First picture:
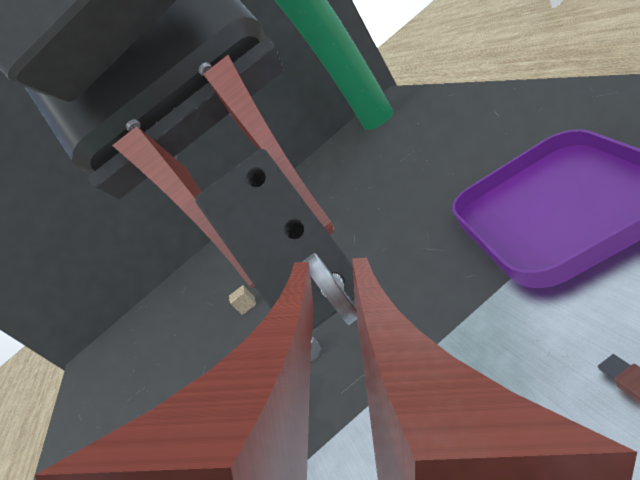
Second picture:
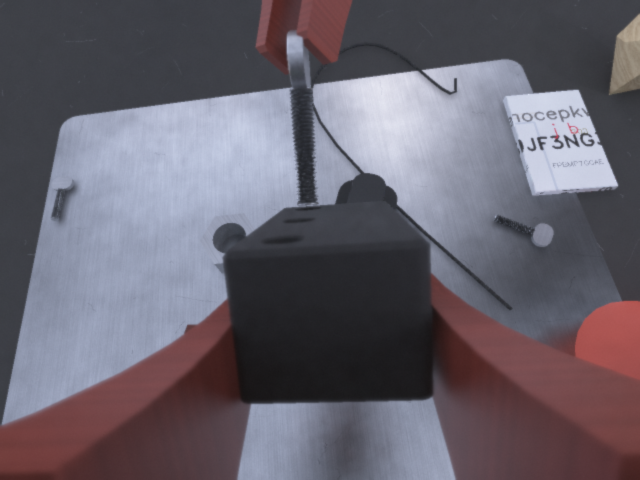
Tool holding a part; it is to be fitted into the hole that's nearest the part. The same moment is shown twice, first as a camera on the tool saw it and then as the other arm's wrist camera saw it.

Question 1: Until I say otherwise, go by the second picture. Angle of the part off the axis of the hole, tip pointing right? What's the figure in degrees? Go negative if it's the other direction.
-1

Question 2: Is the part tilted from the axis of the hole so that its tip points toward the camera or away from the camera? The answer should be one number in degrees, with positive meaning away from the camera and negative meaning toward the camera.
-2

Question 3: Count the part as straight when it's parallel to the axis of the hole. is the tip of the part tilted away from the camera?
no

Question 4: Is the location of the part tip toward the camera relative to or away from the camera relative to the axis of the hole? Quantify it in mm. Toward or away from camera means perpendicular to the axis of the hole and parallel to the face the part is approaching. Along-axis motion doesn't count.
0 mm
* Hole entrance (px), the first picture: (334, 283)
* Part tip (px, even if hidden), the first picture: (333, 282)
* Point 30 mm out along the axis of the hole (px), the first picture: (332, 283)
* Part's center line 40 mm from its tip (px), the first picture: (331, 289)
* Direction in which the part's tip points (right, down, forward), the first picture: [0.07, 0.06, 1.00]
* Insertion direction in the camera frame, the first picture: [0.07, 0.09, 0.99]
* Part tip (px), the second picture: (307, 204)
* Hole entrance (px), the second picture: (308, 208)
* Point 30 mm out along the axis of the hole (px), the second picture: (298, 87)
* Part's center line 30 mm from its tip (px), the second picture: (300, 83)
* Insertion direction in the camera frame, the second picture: [0.08, 0.98, 0.19]
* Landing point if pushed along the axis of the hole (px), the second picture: (308, 208)
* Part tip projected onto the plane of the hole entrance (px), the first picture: (333, 282)
